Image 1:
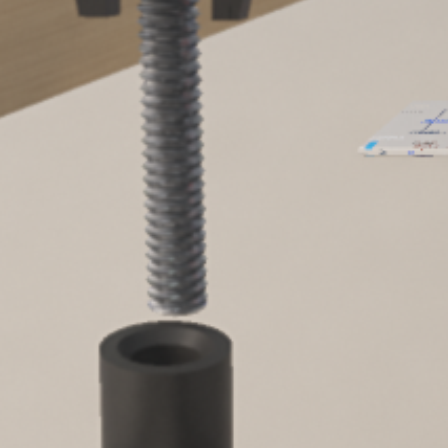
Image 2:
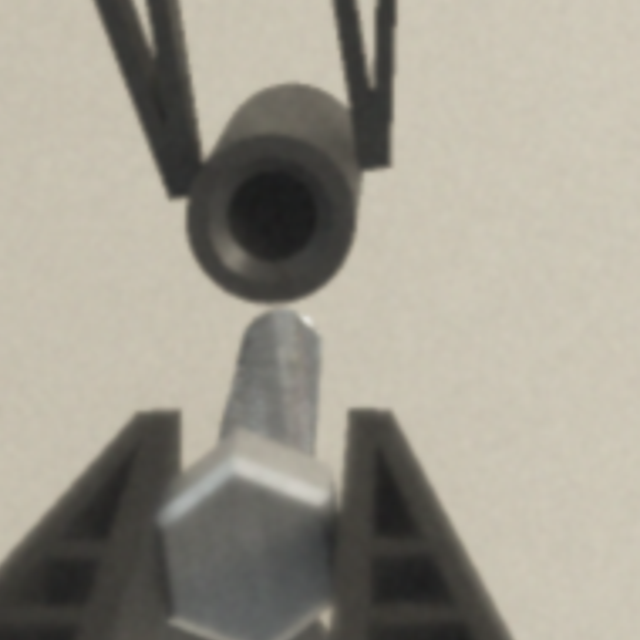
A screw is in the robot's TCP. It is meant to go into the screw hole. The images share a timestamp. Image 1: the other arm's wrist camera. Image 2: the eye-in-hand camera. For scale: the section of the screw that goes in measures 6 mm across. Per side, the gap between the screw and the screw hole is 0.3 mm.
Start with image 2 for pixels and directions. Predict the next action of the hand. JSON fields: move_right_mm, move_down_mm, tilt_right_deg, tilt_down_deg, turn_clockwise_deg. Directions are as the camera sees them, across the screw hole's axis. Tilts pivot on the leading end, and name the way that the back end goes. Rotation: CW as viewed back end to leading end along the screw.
{"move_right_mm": -0.8, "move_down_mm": -9.0, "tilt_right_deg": -1, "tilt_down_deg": -1, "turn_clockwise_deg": 0}
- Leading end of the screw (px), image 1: [177, 306]
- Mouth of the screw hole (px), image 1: [165, 345]
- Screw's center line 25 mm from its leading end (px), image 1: [170, 54]
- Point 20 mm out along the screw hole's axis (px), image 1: [161, 134]
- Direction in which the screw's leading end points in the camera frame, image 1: [0.02, 0.97, 0.23]
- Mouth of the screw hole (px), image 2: [270, 219]
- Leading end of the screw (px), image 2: [281, 347]
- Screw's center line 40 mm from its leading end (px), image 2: [251, 537]
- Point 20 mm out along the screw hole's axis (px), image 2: [250, 278]
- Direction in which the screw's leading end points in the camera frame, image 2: [-0.01, -0.03, 1.00]
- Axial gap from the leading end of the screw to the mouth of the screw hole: 0.2 mm
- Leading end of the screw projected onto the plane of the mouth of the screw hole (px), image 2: [281, 347]
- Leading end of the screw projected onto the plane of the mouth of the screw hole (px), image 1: [177, 308]
